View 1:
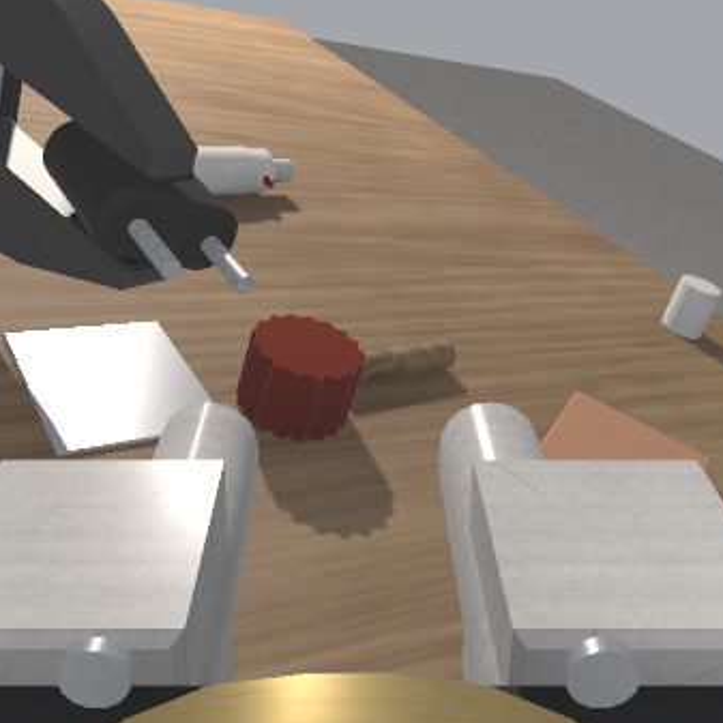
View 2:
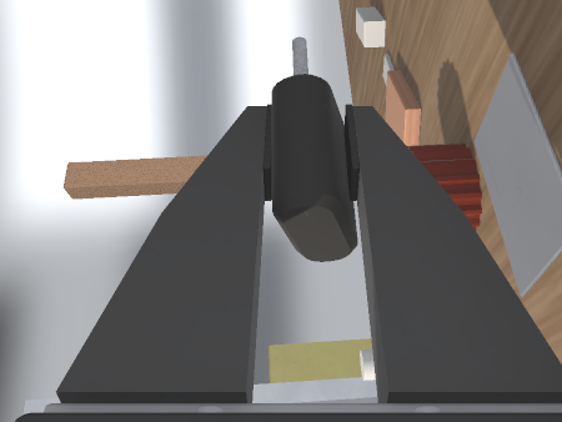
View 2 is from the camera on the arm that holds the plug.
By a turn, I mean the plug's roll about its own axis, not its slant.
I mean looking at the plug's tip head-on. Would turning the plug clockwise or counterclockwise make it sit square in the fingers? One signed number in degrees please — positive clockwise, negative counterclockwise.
-15.1
